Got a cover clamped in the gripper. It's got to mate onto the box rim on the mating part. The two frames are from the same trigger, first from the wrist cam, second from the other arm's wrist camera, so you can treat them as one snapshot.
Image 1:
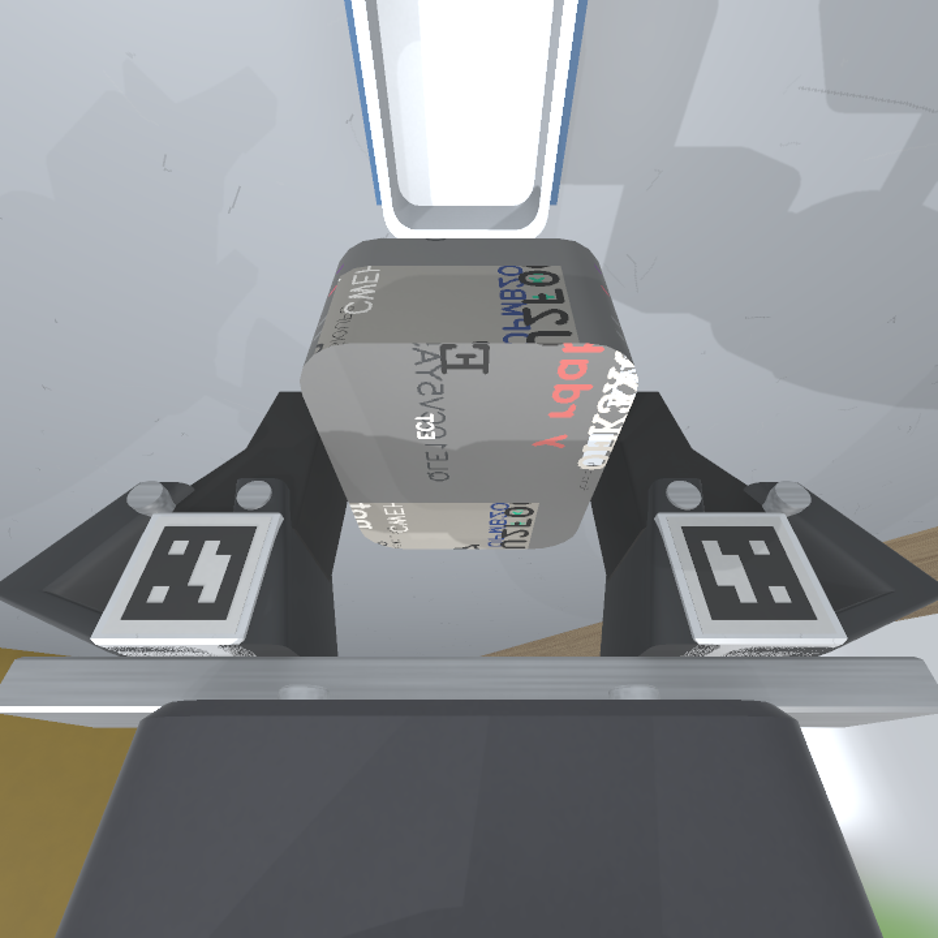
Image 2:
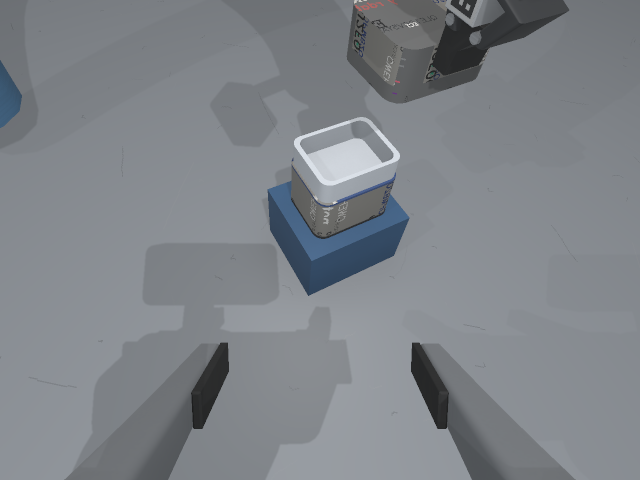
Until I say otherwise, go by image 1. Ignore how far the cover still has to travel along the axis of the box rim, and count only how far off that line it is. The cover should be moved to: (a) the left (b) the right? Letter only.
a
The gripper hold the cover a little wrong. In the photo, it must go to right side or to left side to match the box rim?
Left side
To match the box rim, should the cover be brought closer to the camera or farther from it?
Closer
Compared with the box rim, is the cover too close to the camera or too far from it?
Too far
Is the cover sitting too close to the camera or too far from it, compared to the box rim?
Too far
